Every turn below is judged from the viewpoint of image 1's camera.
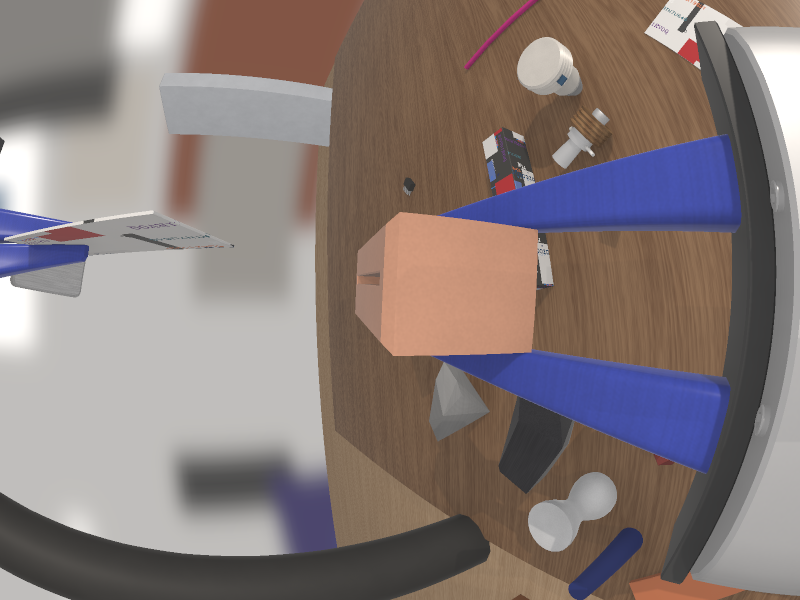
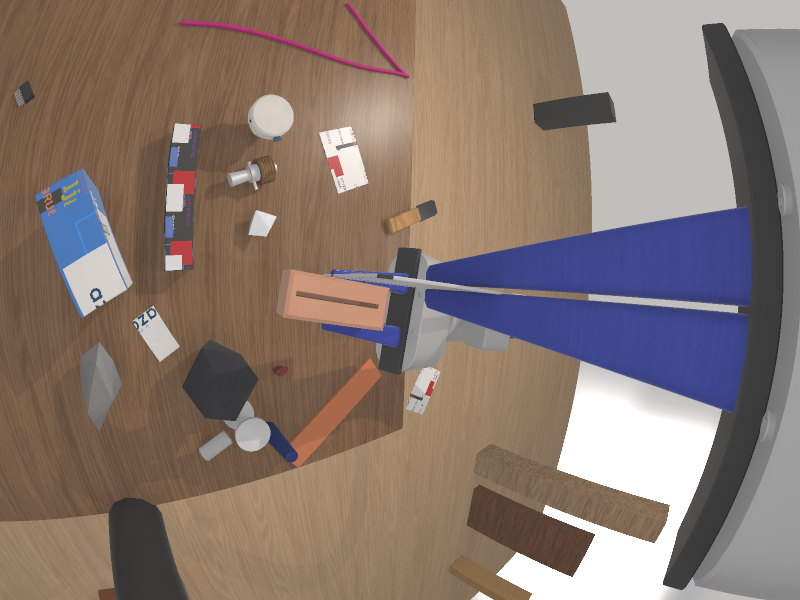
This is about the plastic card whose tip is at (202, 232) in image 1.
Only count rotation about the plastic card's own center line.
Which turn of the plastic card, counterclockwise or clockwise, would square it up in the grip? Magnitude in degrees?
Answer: Clockwise, 4°
